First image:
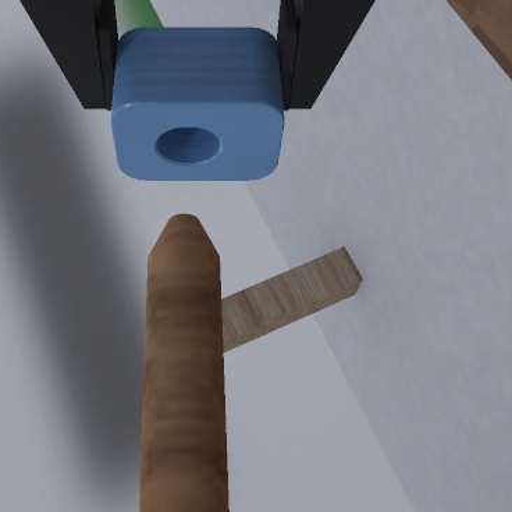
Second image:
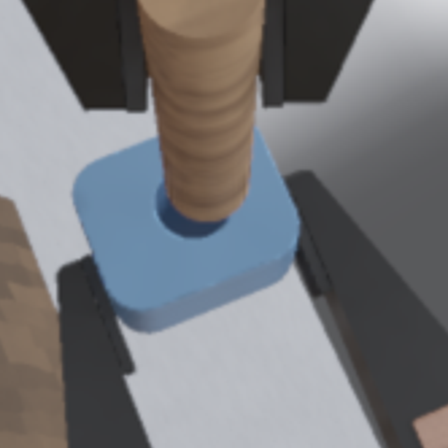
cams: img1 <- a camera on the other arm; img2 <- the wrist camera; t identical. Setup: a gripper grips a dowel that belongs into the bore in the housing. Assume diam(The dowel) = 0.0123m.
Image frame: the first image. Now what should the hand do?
Shift the dowel 0.7 mm right and 5.1 mm farther from the camera. Then push it straight in.
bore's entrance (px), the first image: [188, 147]
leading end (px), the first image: [183, 221]
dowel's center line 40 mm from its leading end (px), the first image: [184, 470]
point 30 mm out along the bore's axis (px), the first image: [187, 290]
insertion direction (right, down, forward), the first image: [0.00, -0.79, 0.61]
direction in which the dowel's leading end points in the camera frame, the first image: [-0.01, -0.77, 0.63]
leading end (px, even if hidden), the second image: [207, 193]
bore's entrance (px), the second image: [193, 200]
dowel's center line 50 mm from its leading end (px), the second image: [203, 82]
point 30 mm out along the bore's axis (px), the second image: [189, 141]
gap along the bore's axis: 19.5 mm
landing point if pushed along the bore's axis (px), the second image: [208, 227]
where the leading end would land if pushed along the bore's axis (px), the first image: [185, 132]
